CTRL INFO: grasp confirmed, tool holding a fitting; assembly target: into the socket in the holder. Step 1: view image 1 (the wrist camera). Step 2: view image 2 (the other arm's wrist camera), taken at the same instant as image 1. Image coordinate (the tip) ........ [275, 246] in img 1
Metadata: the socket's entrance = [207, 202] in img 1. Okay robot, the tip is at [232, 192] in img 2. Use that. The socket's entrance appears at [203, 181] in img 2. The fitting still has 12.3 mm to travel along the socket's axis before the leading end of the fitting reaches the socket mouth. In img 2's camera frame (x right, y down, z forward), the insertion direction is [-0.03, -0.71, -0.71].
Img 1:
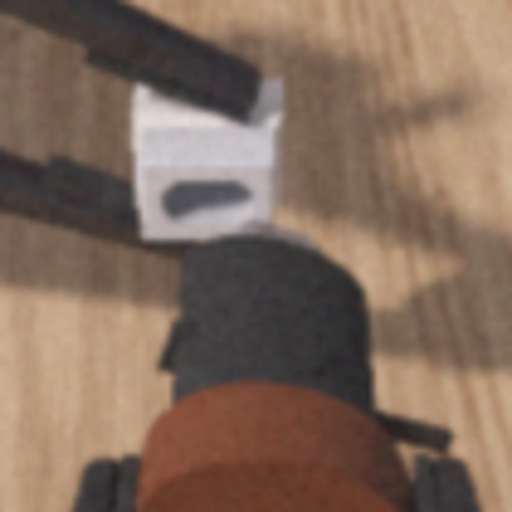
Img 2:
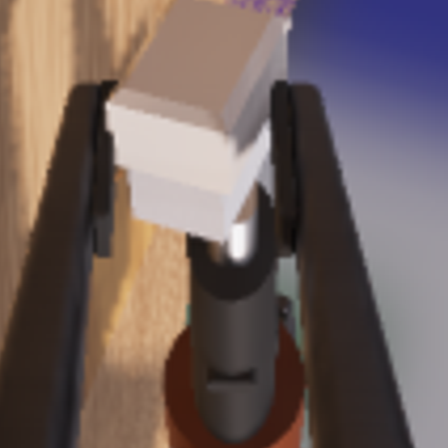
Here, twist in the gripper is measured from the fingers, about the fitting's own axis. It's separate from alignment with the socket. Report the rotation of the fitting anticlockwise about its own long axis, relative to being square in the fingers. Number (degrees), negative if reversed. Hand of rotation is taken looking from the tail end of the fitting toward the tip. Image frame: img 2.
-19
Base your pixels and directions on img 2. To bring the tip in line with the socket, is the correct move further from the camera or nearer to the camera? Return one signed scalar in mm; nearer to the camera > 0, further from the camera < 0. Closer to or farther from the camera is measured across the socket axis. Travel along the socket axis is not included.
+9
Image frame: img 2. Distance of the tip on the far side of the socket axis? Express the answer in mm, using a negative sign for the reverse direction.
+9
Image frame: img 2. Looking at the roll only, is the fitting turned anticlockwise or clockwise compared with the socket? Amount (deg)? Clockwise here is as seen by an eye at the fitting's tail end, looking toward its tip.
clockwise, 19 deg
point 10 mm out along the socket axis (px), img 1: [205, 240]
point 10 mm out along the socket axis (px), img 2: [205, 229]
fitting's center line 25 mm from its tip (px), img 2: [233, 297]
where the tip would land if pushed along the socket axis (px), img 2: [231, 134]
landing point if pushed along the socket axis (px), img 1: [275, 200]
